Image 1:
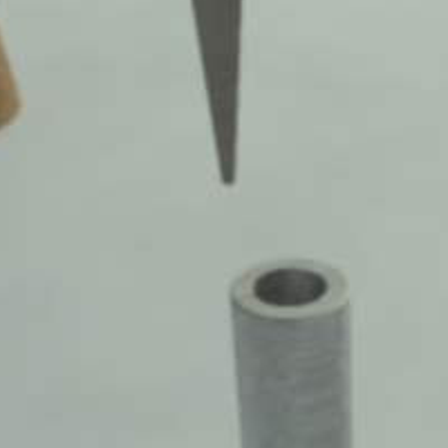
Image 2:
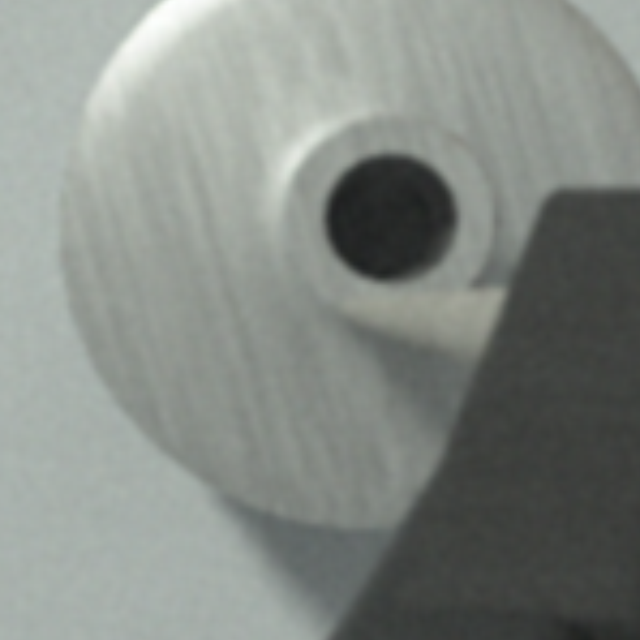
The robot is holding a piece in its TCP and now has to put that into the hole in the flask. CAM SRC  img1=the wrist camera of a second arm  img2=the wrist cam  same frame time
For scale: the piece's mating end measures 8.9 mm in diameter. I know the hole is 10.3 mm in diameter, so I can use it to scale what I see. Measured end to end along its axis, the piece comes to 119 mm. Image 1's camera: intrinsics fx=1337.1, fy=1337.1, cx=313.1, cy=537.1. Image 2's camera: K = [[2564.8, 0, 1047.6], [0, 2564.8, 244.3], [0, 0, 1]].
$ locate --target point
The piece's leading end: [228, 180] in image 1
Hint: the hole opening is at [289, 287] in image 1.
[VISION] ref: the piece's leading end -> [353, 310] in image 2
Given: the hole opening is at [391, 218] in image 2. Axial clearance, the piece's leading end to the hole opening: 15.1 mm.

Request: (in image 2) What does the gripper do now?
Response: Tilt the piece's back end 19° left and 2° up in the image, pivoting on its tip. Move the piece 3 mm right and 7 mm up in the image. Then guide it straight in.
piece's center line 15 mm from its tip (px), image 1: [222, 88]
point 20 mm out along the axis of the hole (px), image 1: [283, 147]
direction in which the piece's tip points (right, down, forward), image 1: [-0.01, 0.50, 0.87]
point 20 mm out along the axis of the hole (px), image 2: [398, 213]
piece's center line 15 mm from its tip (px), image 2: [431, 321]
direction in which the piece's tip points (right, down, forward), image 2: [-0.57, -0.03, 0.82]
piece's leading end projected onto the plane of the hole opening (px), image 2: [352, 307]
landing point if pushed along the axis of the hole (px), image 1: [236, 283]

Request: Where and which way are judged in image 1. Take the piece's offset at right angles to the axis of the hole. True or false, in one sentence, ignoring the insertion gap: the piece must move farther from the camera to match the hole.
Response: False, it must not move farther from the camera.

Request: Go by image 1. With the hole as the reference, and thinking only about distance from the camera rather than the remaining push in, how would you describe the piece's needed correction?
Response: Closer to the camera
